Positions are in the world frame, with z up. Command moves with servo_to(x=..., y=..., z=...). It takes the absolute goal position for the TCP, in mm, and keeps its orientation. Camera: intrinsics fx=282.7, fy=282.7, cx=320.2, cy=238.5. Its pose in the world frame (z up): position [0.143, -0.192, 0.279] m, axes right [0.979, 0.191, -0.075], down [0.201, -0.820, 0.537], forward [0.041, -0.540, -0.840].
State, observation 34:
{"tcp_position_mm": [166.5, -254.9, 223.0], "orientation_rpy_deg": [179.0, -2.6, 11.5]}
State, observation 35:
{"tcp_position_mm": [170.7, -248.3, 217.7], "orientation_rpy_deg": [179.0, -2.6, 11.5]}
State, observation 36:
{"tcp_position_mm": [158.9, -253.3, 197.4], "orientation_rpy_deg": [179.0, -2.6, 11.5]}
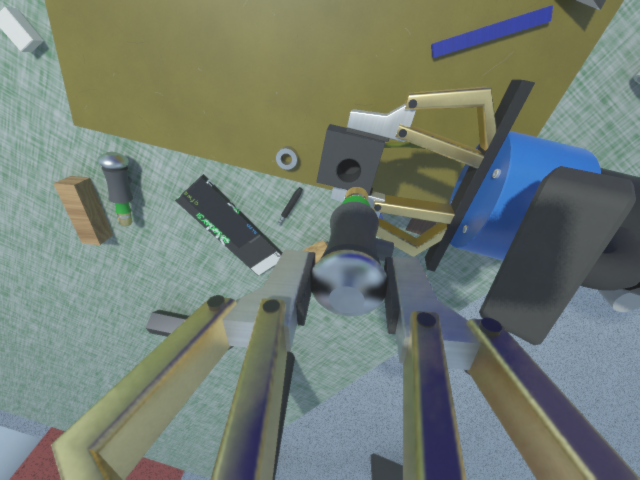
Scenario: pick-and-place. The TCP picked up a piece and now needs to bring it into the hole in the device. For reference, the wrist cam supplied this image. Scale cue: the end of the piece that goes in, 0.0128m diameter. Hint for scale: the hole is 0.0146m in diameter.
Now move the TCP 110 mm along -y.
servo_to(x=158.9, y=-363.3, z=197.4)

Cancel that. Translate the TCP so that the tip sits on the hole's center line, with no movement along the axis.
servo_to(x=152.2, y=-247.7, z=197.0)
